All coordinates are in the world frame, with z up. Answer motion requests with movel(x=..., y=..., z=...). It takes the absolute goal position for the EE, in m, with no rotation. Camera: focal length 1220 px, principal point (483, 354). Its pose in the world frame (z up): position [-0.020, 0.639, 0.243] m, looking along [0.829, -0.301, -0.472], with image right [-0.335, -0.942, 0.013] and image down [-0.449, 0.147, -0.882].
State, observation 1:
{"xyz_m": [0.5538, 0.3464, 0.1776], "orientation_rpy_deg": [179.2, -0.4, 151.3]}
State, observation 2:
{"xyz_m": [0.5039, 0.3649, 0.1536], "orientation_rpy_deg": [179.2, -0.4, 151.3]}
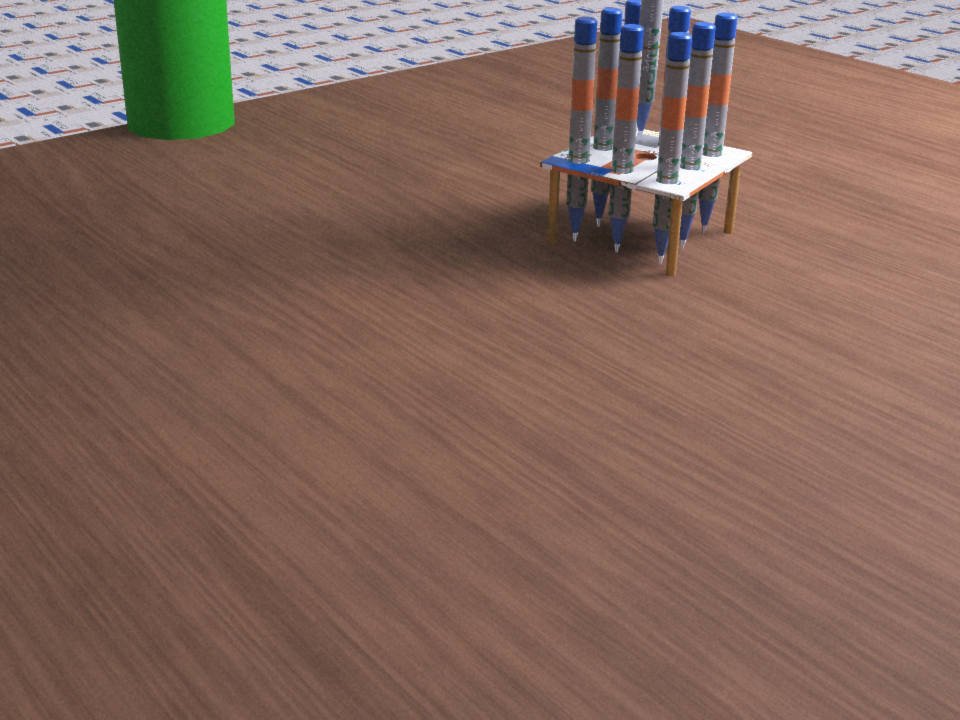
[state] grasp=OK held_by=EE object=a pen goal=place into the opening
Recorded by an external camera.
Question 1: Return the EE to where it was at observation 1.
movel(x=0.5538, y=0.3464, z=0.1776)
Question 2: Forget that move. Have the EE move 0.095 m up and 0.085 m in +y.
movel(x=0.5039, y=0.4499, z=0.2486)
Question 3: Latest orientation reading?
[179.2, -0.4, 151.3]
